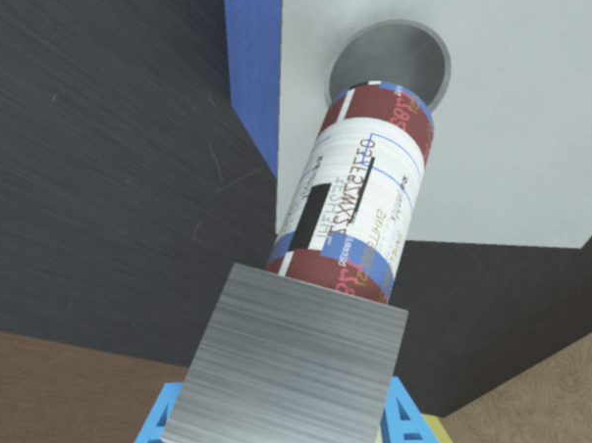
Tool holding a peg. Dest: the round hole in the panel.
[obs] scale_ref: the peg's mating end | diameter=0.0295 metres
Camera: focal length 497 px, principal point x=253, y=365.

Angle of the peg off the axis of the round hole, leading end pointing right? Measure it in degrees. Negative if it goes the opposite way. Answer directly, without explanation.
15
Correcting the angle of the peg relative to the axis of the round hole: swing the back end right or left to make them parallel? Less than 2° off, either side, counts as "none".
right
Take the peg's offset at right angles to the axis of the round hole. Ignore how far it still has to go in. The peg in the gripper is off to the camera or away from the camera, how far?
Away from the camera, 4 mm.
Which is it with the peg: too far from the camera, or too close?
Too far from the camera, 4 mm.
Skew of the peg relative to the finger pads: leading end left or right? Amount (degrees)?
right, 20°
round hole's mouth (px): x=385, y=84
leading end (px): x=377, y=132
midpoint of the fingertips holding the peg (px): x=280, y=385
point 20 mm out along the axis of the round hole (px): x=388, y=134
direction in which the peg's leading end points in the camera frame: [0.33, -0.87, 0.36]
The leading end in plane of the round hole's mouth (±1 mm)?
no
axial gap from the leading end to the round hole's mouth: 14 mm
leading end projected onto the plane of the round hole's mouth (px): x=375, y=98
